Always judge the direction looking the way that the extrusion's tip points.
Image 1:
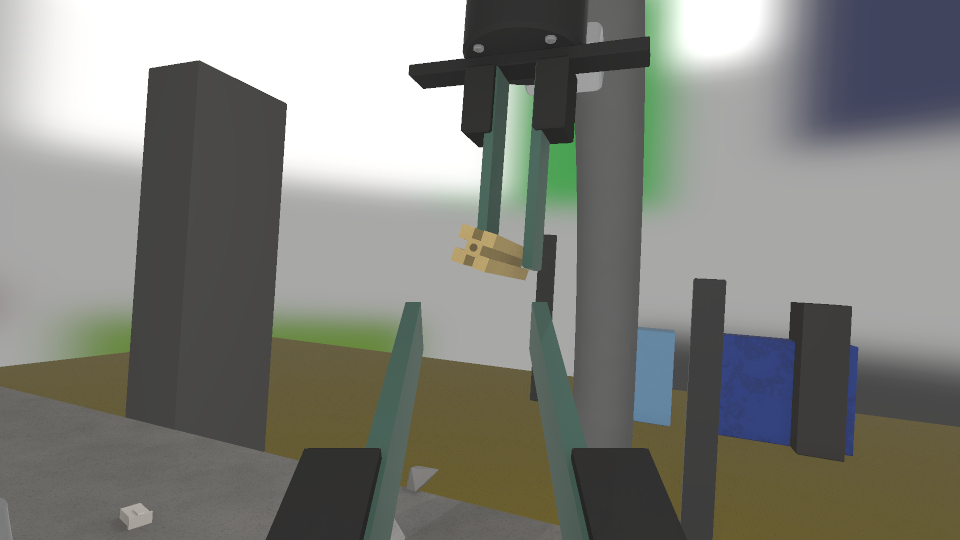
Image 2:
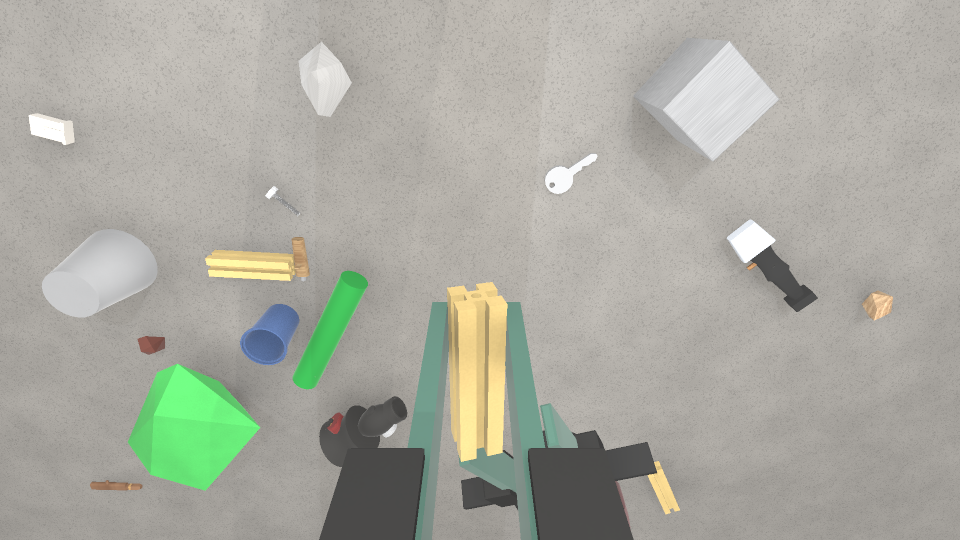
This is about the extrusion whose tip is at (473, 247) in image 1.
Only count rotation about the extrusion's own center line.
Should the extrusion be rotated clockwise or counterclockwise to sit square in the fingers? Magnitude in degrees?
clockwise, 16 degrees
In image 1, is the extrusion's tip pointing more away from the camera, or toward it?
toward
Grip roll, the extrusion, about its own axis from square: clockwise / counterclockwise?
counterclockwise
